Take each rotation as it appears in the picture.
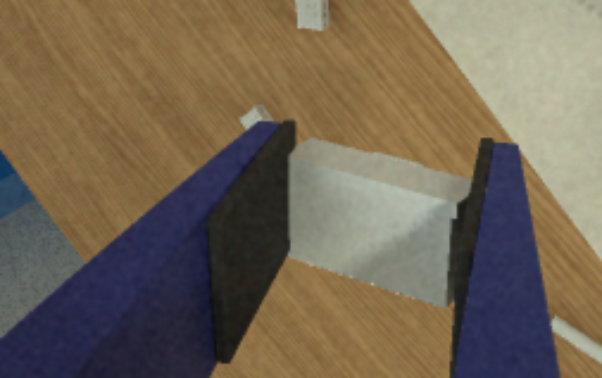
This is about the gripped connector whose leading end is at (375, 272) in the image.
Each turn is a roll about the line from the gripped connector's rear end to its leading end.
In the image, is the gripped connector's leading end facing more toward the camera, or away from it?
Away
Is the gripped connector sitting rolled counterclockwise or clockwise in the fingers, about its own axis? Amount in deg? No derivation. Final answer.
23 degrees clockwise
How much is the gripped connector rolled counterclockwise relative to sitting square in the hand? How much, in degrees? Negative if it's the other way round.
-23
